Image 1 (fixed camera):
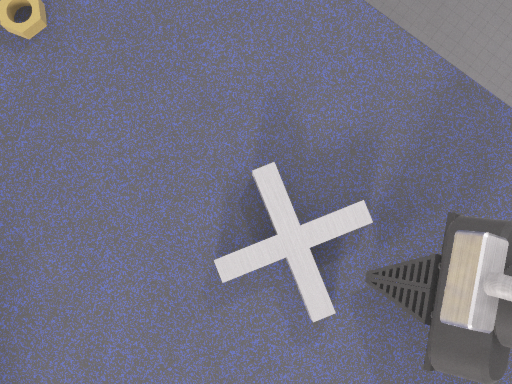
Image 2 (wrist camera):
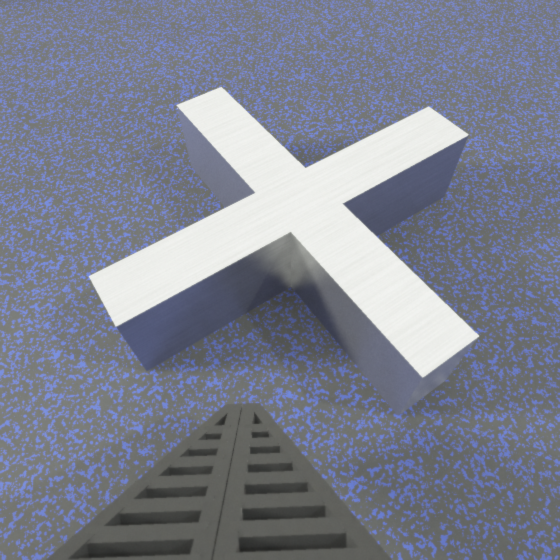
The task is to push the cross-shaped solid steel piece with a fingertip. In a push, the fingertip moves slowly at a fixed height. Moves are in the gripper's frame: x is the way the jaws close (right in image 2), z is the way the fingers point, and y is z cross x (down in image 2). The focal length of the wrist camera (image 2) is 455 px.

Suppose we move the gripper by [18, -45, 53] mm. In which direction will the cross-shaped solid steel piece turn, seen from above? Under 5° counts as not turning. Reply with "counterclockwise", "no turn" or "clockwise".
no turn

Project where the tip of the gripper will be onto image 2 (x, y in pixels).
[302, 210]

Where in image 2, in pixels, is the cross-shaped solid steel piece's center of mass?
[297, 229]
